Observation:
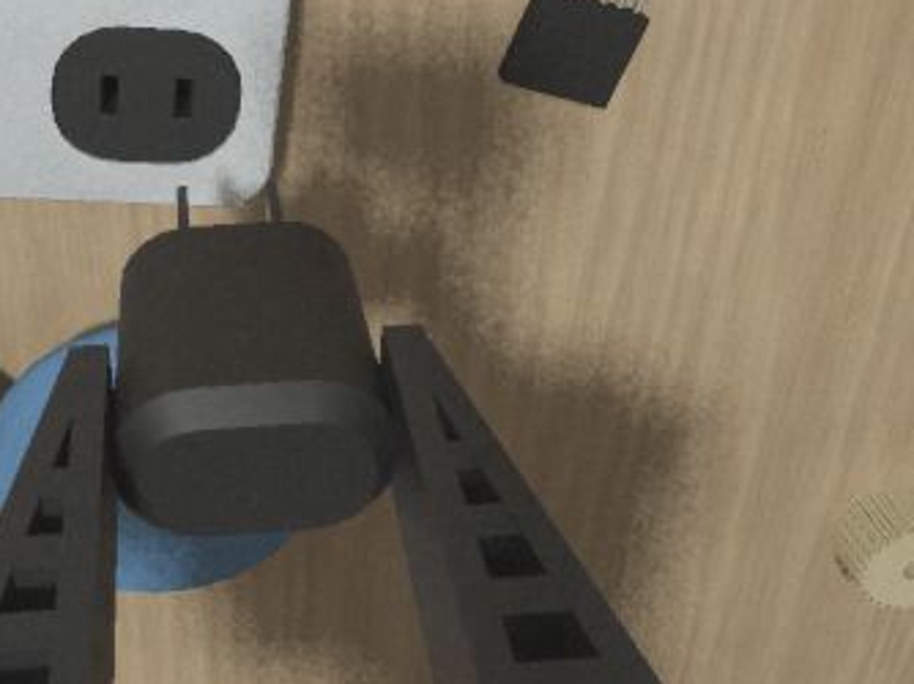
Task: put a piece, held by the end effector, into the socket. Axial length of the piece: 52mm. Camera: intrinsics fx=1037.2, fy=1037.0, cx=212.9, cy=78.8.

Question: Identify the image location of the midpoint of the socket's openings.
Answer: (146, 98)

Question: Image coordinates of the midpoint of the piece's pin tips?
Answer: (226, 201)

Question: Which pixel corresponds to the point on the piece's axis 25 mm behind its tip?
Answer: (238, 308)

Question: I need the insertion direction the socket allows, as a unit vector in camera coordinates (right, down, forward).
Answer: [-0.05, -0.43, 0.90]

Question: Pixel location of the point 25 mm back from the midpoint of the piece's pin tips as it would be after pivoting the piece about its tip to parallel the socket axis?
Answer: (238, 308)

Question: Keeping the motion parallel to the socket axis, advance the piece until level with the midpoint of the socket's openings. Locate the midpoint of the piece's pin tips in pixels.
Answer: (216, 103)

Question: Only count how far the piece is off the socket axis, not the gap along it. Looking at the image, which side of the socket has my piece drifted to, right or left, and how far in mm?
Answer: Right, 12 mm

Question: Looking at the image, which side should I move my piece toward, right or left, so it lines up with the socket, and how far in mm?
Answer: Left, 12 mm

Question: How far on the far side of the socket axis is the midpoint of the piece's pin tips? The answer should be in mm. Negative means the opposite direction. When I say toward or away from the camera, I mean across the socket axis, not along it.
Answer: 1

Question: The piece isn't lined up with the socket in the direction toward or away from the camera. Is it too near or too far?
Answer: Too far

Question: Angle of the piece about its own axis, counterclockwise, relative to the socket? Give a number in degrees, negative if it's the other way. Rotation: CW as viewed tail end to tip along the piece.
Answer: 7

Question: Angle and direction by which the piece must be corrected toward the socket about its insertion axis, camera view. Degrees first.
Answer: 7° clockwise

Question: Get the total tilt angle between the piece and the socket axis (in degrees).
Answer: 0
